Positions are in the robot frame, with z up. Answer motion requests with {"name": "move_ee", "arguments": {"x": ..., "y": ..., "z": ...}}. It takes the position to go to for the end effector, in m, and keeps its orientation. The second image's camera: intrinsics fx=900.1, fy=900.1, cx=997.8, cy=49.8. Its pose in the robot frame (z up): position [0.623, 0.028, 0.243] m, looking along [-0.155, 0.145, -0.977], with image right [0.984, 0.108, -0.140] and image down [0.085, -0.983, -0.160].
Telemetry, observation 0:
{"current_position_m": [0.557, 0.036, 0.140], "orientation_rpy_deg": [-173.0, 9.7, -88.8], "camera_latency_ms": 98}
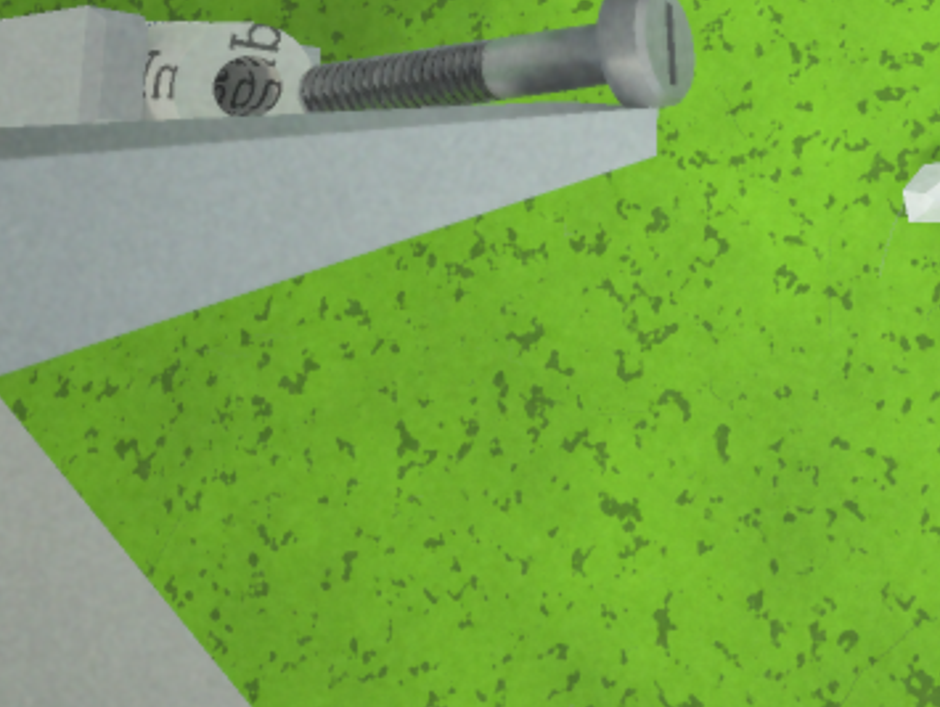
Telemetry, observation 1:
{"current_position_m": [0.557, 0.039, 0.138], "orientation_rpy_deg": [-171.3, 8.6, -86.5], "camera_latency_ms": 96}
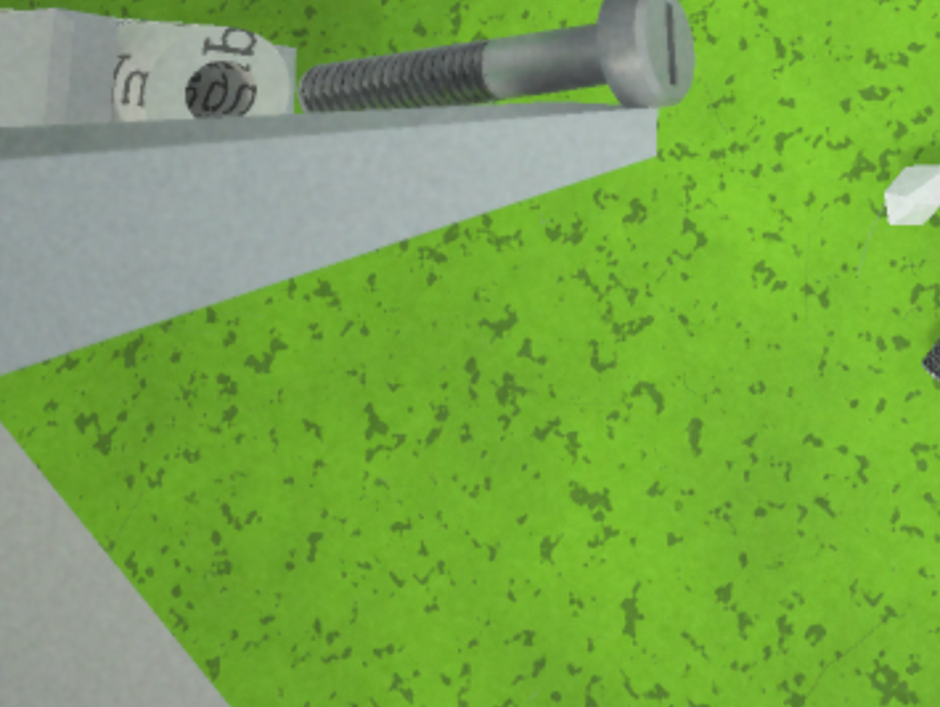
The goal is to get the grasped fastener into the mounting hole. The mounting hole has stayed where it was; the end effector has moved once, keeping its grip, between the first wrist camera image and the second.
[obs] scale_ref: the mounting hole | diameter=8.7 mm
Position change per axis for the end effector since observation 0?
[0.000, 0.003, -0.002]

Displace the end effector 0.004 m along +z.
{"name": "move_ee", "arguments": {"x": 0.557, "y": 0.039, "z": 0.142}}
